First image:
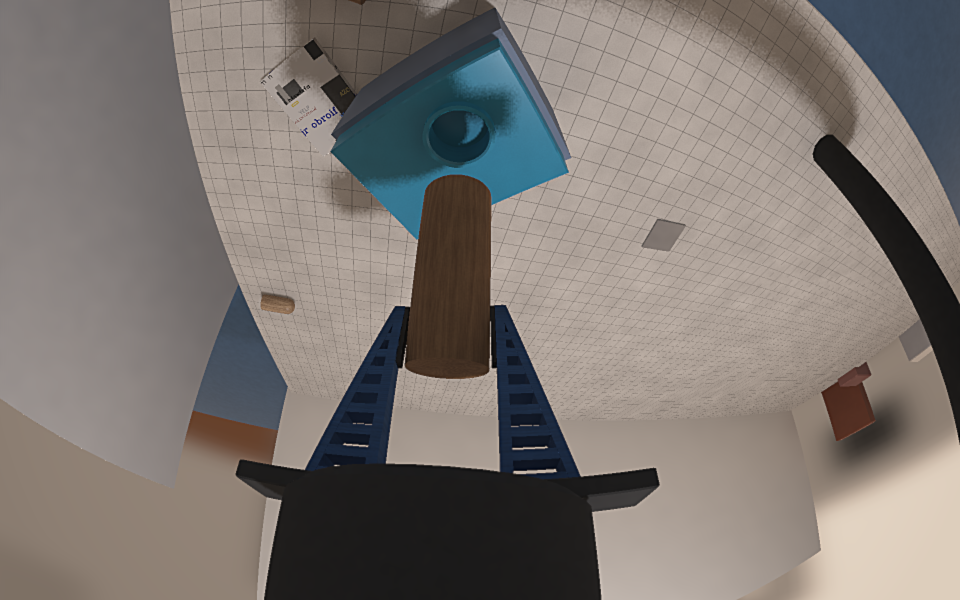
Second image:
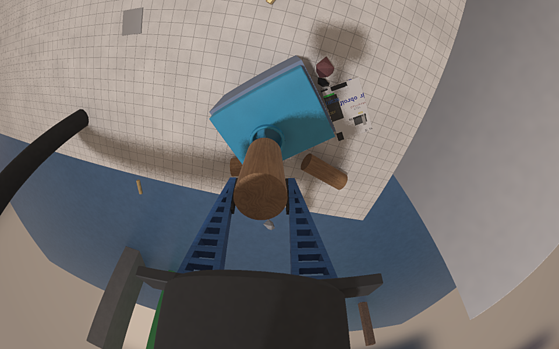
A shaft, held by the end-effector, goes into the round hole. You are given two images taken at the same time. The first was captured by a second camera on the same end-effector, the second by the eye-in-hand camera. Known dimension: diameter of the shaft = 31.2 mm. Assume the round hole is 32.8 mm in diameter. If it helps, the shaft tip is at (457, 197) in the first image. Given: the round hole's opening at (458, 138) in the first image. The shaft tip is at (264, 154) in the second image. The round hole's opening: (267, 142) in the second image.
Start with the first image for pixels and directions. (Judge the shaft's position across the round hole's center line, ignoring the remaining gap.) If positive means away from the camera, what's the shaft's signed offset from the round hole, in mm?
+8.9 mm
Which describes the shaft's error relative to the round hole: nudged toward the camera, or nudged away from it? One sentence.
It's nudged away from the camera.
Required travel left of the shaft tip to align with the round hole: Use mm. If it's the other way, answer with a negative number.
1.6
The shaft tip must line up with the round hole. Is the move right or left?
Left
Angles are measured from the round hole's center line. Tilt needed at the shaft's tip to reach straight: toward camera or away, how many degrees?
Away, 12°
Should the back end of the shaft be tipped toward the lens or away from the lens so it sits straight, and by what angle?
Toward the lens, 12°
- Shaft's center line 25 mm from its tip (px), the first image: (454, 241)
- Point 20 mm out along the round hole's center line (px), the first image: (457, 157)
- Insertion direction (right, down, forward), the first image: [0.00, -0.80, 0.60]
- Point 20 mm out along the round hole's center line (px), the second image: (266, 151)
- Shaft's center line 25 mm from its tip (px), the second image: (263, 163)
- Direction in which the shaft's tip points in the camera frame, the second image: [-0.04, -0.39, 0.92]
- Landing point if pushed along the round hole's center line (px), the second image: (266, 135)
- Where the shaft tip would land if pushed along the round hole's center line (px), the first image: (460, 152)
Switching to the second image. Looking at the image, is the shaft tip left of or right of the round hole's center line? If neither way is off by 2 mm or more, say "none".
none
